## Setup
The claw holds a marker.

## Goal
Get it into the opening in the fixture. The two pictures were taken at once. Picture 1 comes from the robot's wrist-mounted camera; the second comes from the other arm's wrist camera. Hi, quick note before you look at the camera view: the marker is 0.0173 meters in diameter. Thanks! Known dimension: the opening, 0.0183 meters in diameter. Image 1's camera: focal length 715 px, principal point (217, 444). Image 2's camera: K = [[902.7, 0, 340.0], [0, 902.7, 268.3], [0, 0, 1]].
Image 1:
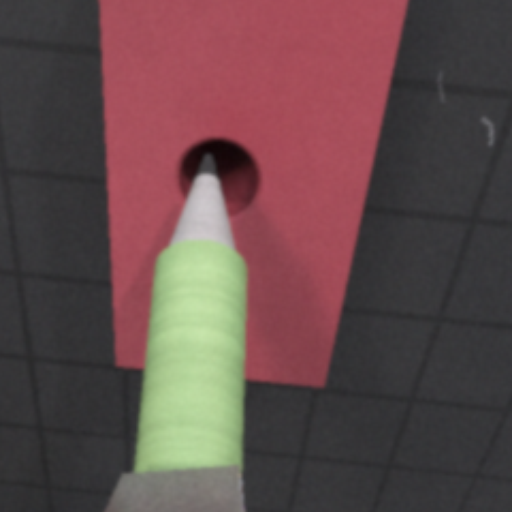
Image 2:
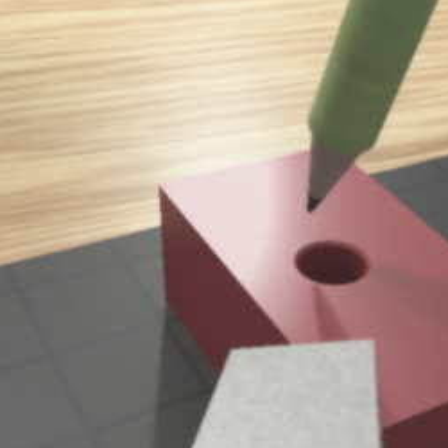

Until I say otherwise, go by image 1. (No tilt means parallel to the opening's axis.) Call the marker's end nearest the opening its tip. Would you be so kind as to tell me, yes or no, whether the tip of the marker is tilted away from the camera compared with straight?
No
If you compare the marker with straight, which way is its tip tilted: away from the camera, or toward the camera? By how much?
Toward the camera, 19 degrees
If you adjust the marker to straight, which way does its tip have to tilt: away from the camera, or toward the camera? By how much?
Away from the camera, 19 degrees
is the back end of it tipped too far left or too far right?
right
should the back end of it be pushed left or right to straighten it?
left
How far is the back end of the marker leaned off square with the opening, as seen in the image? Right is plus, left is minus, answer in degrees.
6°
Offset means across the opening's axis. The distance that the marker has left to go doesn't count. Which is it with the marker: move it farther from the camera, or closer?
Move it farther from the camera, 9.5 mm.
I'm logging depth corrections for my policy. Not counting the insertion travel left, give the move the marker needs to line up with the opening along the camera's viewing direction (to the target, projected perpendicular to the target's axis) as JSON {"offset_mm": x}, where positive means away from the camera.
{"offset_mm": 9.5}
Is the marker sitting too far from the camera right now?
No
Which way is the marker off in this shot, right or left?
It's off to the left.
